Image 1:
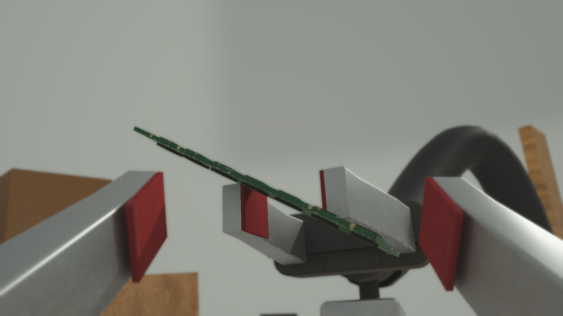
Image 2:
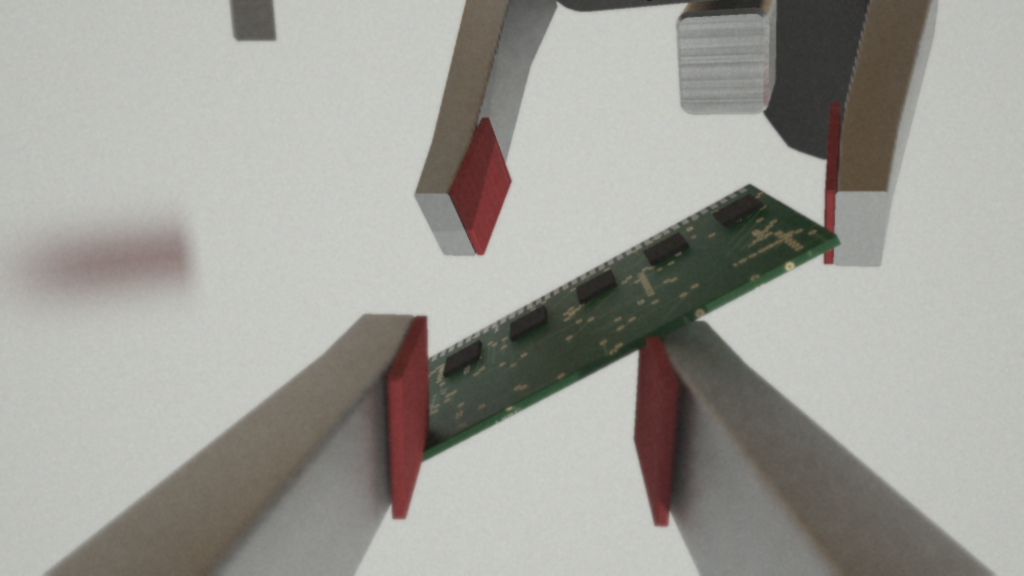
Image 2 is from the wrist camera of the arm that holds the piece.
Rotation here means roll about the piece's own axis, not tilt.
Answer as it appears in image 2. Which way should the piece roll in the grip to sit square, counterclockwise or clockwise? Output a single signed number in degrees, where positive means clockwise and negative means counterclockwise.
31
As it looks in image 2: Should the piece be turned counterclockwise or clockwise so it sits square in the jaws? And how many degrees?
Clockwise, 31°
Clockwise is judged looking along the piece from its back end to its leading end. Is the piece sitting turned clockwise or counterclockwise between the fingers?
Counterclockwise
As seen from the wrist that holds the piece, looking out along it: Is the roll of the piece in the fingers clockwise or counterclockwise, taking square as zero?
Counterclockwise
